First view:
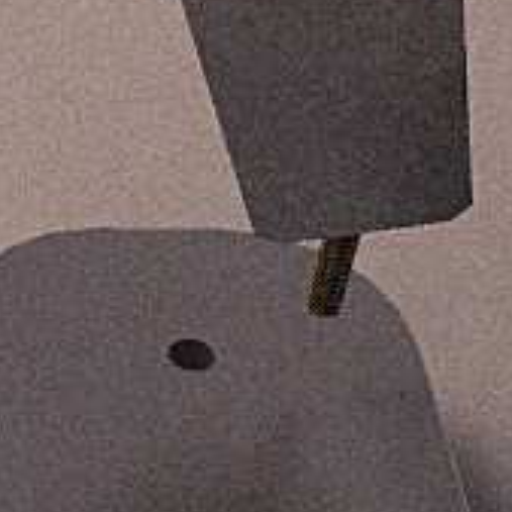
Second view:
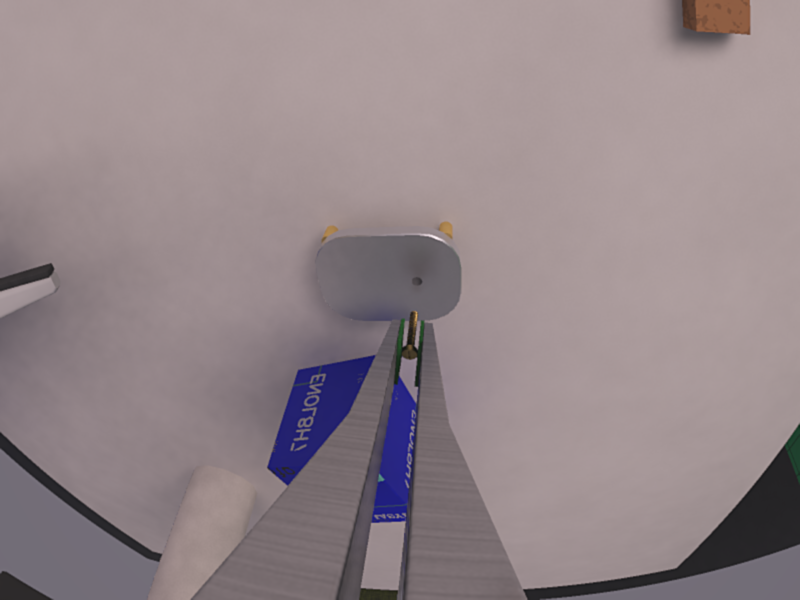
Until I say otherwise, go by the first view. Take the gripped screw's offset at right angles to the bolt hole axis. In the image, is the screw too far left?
No

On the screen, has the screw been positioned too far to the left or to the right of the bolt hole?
It has been positioned too far to the right.

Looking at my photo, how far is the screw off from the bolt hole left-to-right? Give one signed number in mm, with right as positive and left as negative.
+9.6 mm
